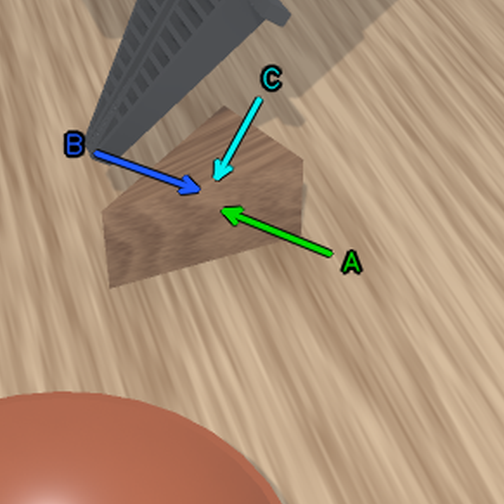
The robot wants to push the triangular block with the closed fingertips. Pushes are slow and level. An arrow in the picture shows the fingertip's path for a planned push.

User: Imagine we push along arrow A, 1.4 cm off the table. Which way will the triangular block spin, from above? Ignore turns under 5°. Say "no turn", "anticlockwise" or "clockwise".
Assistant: anticlockwise
